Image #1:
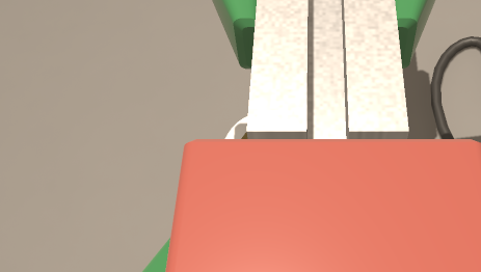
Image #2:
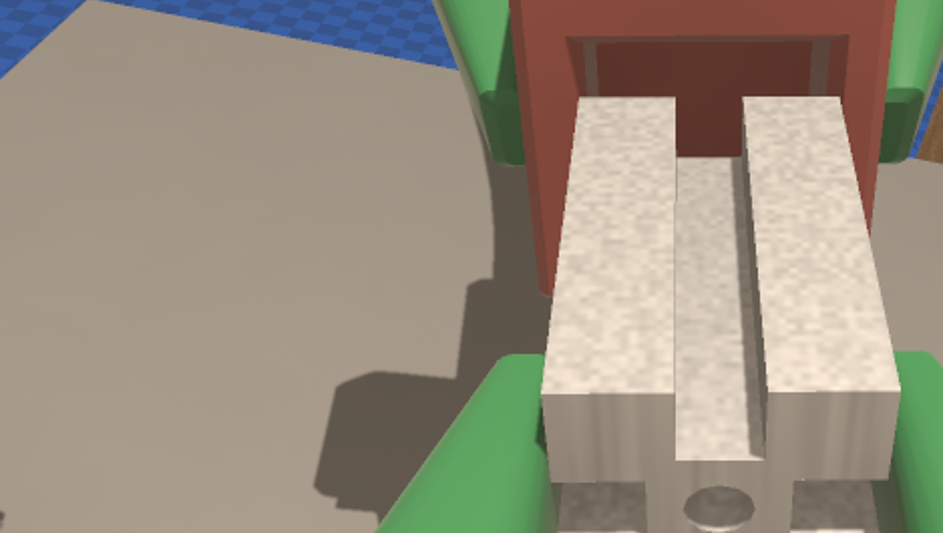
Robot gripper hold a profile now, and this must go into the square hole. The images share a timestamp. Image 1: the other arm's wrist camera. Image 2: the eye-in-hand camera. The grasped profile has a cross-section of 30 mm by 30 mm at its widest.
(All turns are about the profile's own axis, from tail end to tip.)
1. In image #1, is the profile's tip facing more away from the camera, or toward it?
toward
